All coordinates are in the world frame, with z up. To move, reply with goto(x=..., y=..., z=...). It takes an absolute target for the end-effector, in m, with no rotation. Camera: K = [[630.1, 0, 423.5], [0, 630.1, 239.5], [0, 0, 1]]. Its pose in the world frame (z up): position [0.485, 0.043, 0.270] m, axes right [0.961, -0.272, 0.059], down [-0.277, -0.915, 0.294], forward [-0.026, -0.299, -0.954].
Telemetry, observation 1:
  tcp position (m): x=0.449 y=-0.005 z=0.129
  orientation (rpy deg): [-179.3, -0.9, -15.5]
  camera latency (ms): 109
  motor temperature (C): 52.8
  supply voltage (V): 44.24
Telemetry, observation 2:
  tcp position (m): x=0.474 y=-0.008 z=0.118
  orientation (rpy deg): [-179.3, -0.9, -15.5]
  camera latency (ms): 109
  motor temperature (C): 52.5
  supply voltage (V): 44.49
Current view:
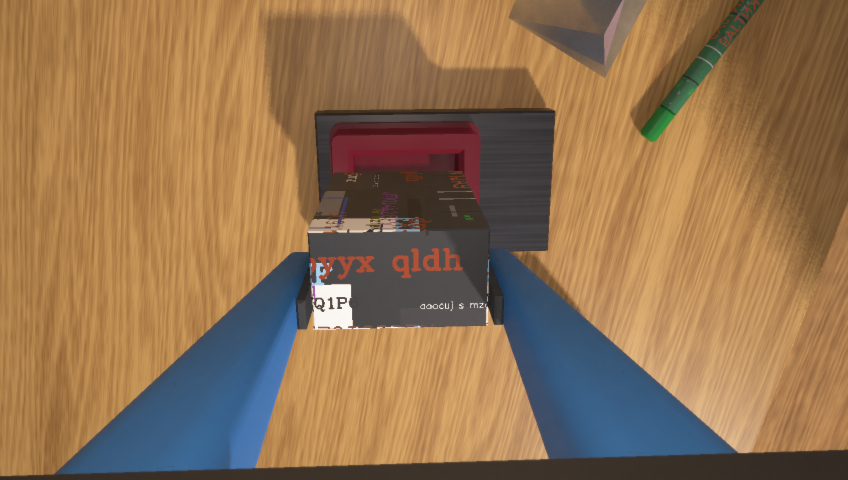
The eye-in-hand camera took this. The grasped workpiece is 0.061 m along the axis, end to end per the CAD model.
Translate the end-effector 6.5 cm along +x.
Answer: goto(x=0.539, y=-0.008, z=0.118)

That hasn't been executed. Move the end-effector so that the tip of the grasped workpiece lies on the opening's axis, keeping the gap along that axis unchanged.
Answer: goto(x=0.477, y=-0.012, z=0.118)
